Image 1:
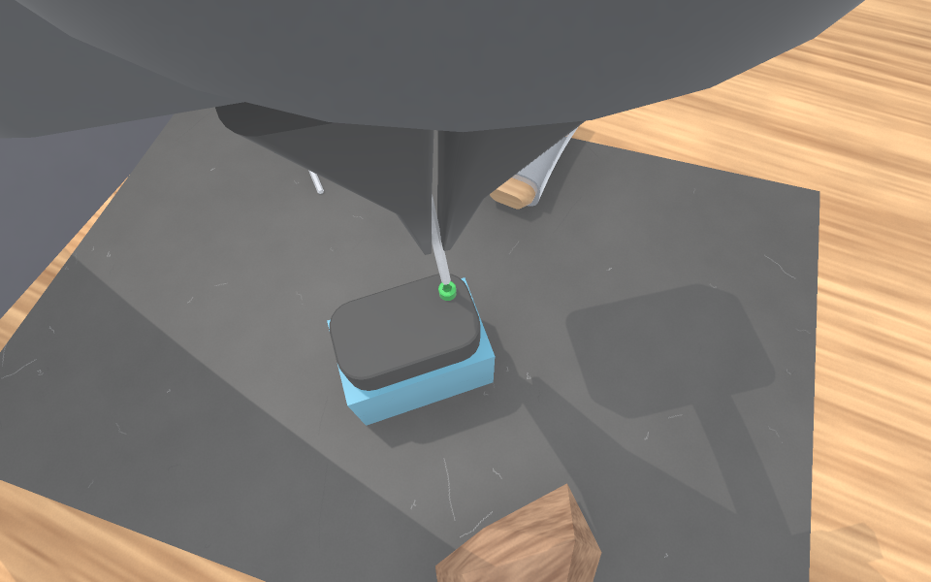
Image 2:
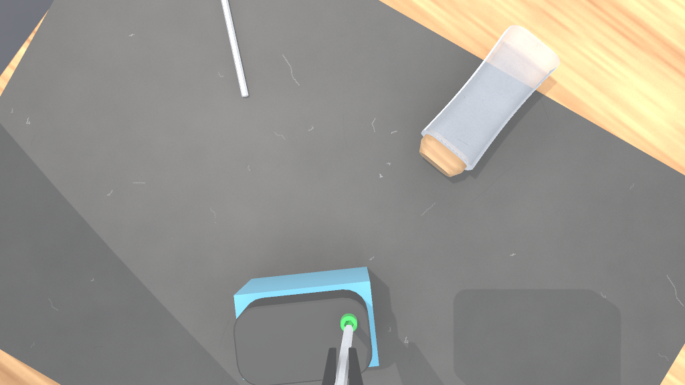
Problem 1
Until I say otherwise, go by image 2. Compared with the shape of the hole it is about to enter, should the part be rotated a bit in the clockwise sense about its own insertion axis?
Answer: No
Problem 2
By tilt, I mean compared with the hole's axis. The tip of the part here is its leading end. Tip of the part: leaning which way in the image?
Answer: Right
